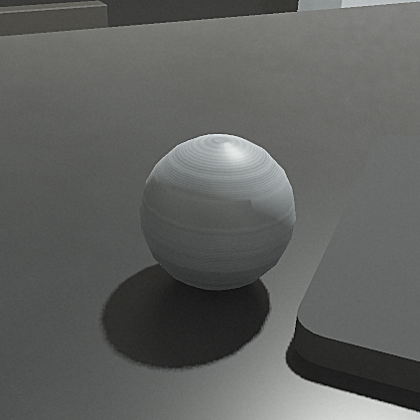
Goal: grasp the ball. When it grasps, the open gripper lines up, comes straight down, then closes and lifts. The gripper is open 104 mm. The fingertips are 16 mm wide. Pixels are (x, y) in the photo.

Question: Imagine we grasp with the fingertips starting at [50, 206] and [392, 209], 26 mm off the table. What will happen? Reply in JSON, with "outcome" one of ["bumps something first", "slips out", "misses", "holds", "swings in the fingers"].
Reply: {"outcome": "holds"}
